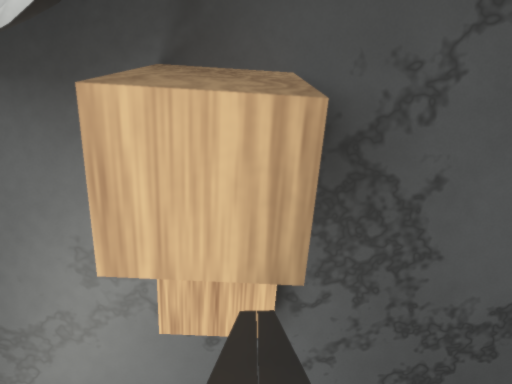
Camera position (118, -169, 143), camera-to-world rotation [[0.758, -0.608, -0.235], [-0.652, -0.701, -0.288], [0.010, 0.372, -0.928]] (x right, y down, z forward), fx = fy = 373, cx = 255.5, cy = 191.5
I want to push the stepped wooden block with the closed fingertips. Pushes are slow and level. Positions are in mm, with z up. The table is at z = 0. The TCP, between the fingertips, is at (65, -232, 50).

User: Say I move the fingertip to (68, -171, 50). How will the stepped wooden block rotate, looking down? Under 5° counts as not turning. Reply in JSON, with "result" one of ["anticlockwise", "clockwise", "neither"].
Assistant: {"result": "clockwise"}

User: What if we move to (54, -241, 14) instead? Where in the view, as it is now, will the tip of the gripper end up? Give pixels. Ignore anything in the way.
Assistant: (249, 290)

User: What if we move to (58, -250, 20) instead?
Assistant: (271, 306)

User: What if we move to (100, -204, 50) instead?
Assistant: (287, 195)

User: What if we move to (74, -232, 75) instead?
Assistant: (285, 375)
